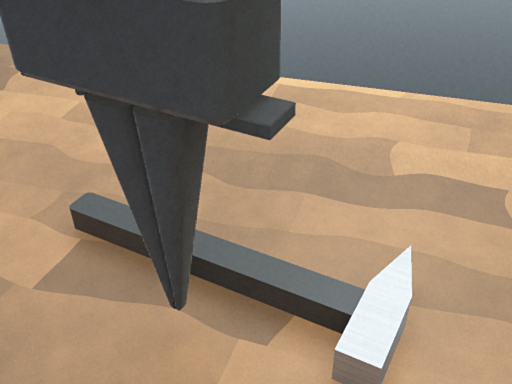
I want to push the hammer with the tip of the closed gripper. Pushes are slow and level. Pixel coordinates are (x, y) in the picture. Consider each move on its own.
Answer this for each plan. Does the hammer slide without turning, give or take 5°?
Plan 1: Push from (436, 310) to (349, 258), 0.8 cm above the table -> No
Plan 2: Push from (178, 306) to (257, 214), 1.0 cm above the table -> No
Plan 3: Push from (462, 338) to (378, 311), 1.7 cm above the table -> Yes
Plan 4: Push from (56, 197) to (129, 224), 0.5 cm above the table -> Yes
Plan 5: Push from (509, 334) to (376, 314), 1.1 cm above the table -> Yes
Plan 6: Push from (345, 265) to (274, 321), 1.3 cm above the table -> No
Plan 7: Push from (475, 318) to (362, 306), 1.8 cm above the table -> Yes
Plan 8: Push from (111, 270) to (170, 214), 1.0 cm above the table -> No
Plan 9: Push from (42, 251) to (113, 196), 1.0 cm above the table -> No
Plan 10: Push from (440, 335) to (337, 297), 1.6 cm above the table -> Yes
